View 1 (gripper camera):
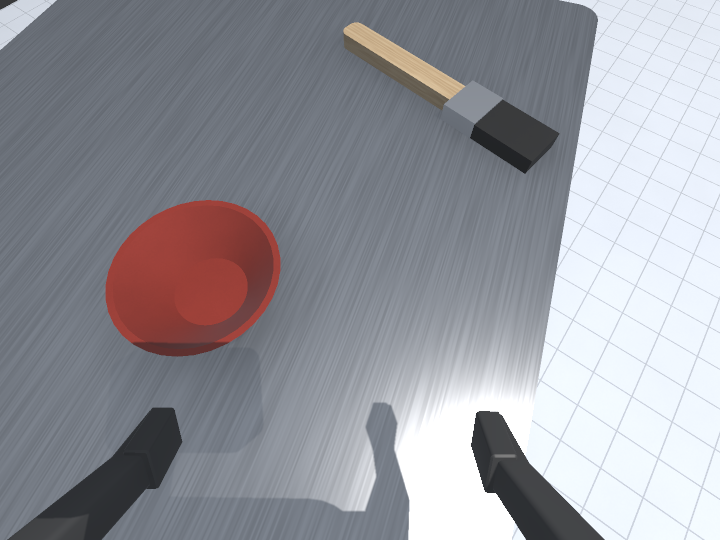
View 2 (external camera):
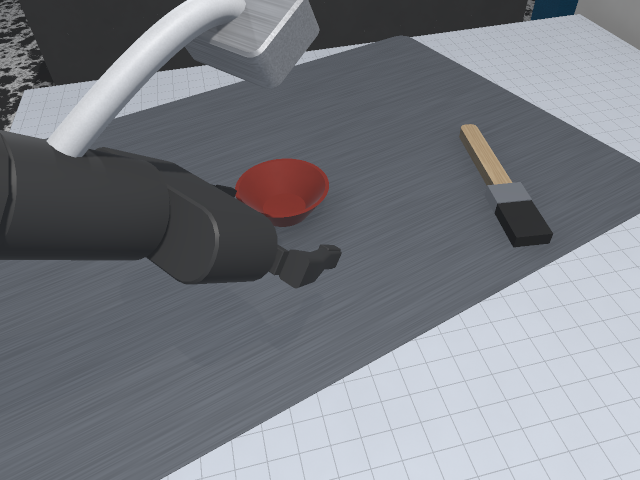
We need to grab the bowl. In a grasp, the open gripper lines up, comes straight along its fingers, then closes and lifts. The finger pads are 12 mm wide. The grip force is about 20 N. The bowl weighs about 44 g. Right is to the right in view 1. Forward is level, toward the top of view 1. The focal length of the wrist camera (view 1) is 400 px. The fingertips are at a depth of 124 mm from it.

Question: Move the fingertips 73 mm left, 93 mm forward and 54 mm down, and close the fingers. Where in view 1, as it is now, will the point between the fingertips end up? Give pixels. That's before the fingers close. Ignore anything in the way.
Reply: (204, 247)

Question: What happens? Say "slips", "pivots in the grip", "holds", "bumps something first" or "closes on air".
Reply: holds
